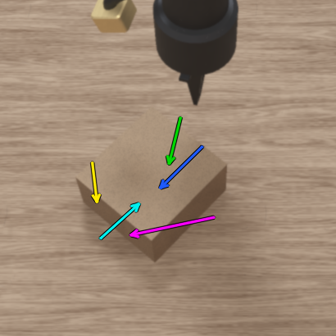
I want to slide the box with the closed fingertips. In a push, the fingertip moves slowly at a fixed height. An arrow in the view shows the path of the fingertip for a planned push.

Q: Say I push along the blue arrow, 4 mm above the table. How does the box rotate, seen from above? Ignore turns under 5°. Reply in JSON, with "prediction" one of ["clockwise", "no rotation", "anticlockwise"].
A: {"prediction": "no rotation"}
